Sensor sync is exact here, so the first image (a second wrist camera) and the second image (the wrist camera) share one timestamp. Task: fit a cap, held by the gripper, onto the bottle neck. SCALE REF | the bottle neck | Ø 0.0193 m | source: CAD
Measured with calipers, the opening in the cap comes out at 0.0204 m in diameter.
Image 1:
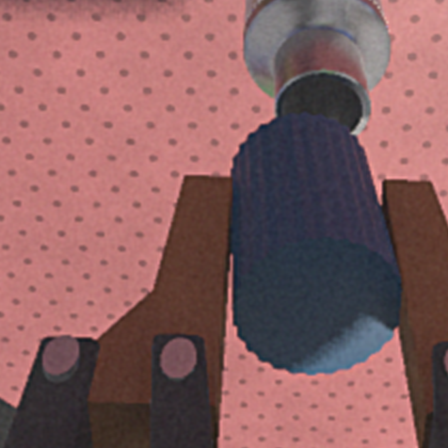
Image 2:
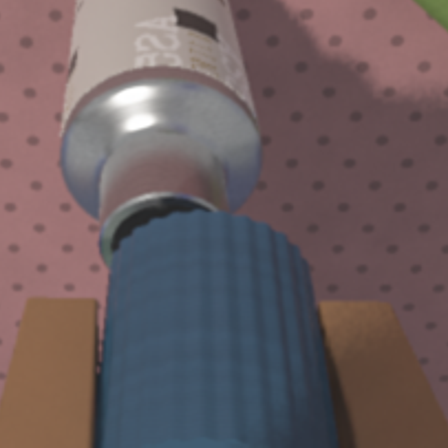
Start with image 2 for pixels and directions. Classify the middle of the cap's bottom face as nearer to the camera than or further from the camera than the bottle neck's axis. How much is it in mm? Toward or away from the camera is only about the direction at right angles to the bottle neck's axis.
4.3 mm nearer
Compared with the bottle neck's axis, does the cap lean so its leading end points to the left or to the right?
right
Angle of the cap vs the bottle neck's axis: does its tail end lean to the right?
no
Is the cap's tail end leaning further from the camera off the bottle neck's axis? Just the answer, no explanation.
yes
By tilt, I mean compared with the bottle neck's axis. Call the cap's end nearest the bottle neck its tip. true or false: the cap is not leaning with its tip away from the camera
true
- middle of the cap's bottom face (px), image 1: (299, 172)
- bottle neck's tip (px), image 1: (322, 111)
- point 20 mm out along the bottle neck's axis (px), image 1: (331, 202)
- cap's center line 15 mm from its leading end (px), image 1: (309, 244)
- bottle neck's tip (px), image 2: (166, 246)
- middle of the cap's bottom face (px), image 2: (209, 279)
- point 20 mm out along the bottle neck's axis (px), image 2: (174, 380)
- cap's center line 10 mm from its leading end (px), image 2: (211, 356)
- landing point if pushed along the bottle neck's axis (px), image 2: (201, 221)
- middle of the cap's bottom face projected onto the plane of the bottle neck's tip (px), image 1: (297, 130)
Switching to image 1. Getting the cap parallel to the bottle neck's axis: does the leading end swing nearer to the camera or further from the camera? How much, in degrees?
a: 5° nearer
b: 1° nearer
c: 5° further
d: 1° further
a
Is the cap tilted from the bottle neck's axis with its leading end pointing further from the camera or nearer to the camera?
further
